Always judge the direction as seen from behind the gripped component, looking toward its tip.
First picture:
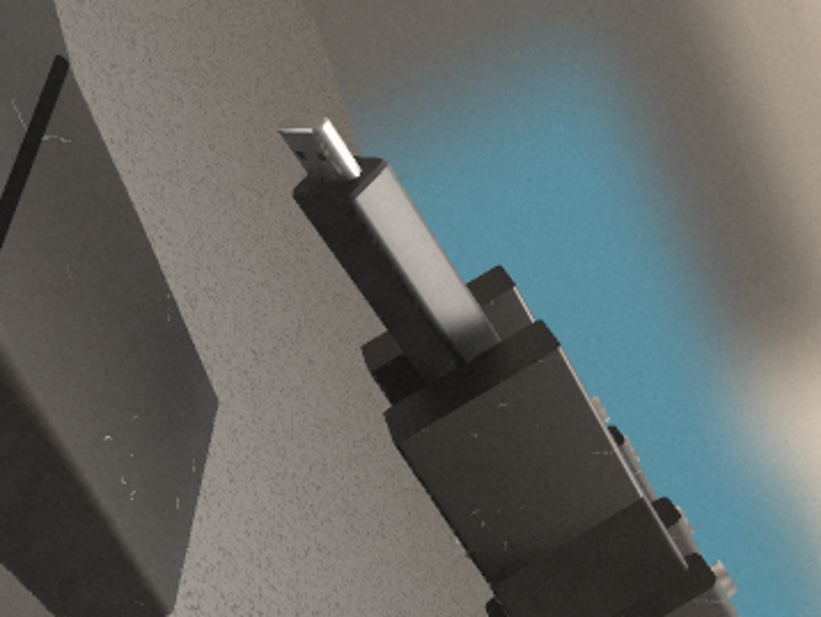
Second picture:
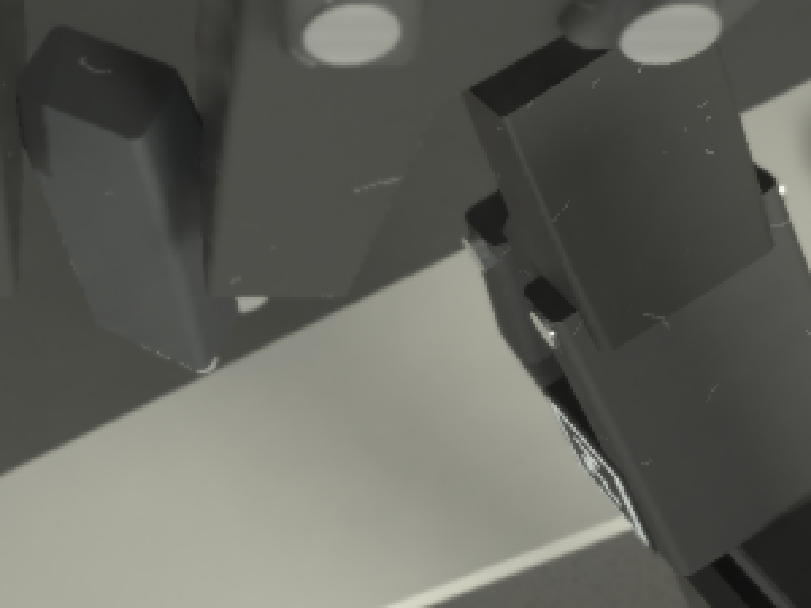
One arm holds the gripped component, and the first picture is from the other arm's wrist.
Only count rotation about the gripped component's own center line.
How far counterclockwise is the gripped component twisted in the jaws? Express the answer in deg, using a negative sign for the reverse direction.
-30

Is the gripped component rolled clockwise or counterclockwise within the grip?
clockwise
